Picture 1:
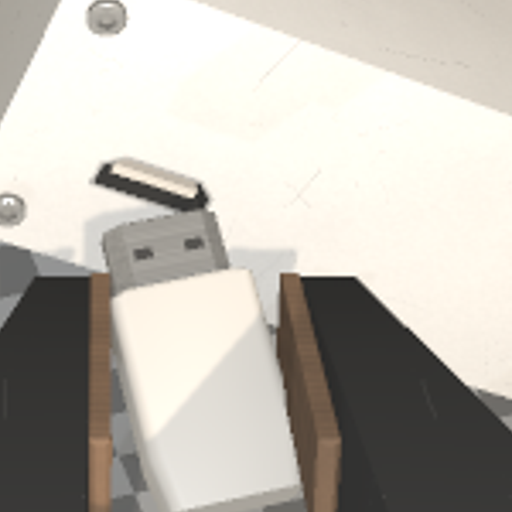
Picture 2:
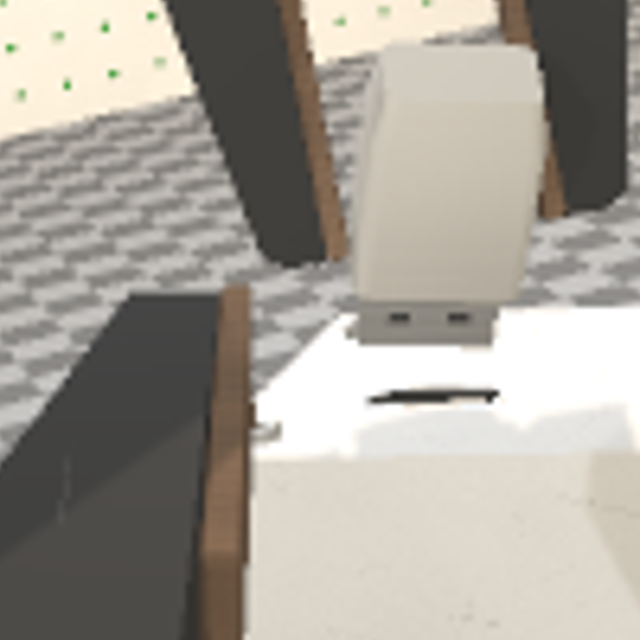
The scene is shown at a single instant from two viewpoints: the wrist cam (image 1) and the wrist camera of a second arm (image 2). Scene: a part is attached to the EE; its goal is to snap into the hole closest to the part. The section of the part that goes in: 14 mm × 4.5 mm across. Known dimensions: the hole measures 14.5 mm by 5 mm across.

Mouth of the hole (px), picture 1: [154, 185]
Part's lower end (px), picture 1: [158, 223]
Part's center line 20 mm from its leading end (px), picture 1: [200, 380]
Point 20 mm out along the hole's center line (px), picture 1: [162, 296]
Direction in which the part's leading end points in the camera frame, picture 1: [-0.23, -0.89, 0.40]
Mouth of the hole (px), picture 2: [433, 397]
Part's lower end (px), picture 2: [423, 332]
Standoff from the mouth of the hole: 7 mm
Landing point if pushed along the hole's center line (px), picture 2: [434, 397]
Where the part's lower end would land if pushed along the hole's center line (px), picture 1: [155, 185]

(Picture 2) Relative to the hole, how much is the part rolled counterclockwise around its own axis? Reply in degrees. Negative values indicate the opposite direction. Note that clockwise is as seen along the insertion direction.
23

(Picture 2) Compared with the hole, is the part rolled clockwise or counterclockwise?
Counterclockwise

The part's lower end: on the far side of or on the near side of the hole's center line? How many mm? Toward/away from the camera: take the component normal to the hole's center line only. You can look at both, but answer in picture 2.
0 mm

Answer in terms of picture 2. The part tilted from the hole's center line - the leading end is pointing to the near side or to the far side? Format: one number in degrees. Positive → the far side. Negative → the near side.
28

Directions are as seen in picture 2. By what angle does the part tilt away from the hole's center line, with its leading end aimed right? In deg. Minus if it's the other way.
-13

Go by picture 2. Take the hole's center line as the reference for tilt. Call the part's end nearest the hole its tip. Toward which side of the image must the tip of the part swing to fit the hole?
Right
